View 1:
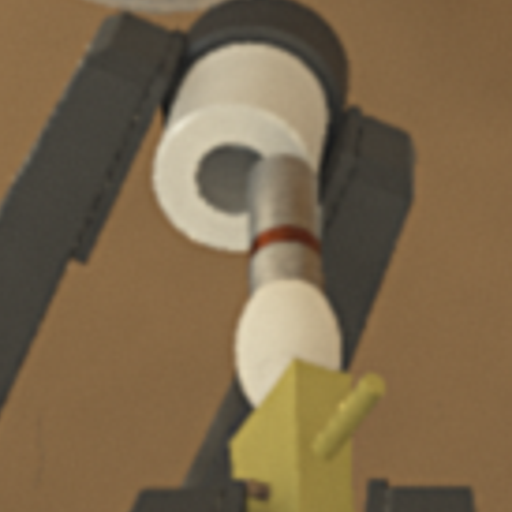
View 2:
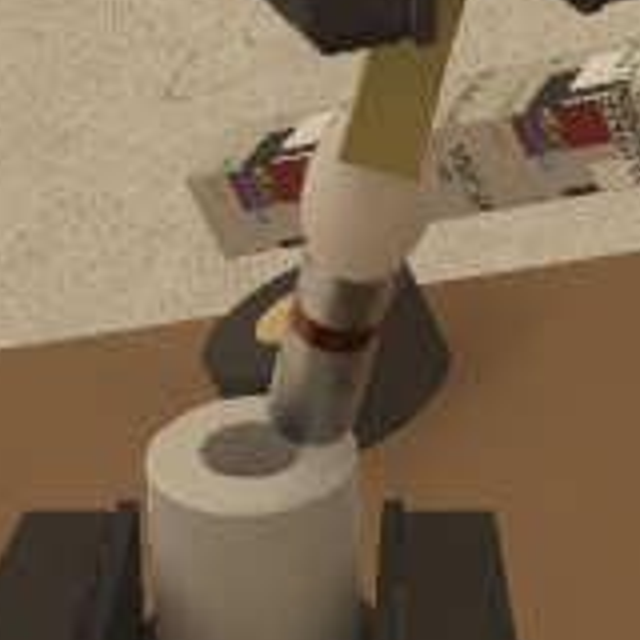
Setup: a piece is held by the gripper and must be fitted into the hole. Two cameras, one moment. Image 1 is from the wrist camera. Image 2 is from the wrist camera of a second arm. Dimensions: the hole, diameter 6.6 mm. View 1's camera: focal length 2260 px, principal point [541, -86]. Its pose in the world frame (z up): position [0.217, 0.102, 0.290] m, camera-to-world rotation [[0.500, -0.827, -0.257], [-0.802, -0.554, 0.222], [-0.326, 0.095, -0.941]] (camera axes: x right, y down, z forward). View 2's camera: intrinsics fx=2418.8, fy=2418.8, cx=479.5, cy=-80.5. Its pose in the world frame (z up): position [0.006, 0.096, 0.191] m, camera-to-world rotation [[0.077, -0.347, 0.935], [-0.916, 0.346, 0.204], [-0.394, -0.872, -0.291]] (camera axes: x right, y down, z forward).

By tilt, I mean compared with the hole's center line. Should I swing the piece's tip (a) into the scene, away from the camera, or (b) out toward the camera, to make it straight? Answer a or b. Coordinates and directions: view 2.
b
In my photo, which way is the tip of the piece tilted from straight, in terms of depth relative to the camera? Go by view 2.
Away from the camera
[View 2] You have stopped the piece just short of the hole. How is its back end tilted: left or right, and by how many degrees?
Right, 12°
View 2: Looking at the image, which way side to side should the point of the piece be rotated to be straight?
Right
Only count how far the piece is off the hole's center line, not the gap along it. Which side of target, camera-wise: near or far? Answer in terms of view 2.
Far.
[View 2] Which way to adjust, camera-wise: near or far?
Near.
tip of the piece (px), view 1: [282, 178]
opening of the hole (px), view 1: [233, 179]
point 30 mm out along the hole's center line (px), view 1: [185, 355]
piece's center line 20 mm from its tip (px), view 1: [288, 357]
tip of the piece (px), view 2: [309, 414]
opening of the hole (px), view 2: [252, 448]
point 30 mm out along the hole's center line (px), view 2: [234, 11]
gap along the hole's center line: 1.1 mm
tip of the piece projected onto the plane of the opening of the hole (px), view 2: [309, 428]
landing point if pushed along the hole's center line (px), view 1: [283, 173]
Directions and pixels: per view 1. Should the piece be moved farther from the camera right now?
Yes
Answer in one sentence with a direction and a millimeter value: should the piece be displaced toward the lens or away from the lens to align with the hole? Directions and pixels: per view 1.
It should be displaced 1.6 mm away from the lens.
